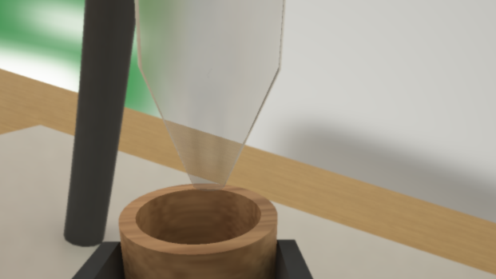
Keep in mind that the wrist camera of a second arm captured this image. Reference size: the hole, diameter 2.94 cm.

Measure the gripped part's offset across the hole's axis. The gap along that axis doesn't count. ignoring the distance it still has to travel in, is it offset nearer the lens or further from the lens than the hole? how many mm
nearer the lens, 3 mm
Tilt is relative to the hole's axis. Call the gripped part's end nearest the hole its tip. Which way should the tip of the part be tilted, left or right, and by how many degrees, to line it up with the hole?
Right, 2.0 degrees
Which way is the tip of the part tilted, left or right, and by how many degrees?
Left, 2.0 degrees
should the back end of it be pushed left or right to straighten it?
left
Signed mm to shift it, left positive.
3 mm
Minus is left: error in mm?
3 mm
